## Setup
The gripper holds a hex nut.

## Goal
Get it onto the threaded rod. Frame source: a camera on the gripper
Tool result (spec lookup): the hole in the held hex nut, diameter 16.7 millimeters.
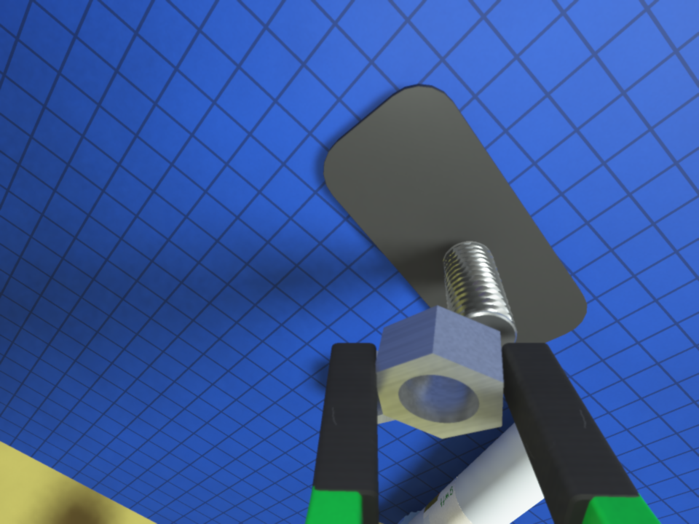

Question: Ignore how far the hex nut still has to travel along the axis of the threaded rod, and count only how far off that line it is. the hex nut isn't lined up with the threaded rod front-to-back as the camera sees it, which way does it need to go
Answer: back, away from the camera

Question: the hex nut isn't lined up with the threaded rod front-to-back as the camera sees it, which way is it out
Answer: forward, toward the camera

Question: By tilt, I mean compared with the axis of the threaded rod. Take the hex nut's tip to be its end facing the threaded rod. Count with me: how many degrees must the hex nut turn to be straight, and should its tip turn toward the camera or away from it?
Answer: 5 degrees, away from the camera.

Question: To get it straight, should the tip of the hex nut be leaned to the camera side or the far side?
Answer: Lean it 5° to the far side.

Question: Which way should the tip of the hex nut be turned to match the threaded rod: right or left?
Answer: Left

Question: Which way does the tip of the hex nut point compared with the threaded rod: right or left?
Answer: Right

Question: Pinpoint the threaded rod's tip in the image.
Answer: [484, 338]

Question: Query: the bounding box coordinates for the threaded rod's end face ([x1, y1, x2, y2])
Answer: [453, 314, 515, 359]

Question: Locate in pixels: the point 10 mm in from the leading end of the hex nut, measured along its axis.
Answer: [438, 385]

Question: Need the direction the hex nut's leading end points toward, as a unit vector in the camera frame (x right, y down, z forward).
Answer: [0.23, -0.61, 0.76]

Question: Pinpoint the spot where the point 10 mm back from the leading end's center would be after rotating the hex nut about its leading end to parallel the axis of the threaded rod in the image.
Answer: [444, 383]

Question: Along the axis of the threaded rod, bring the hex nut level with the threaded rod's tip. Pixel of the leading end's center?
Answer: [440, 334]
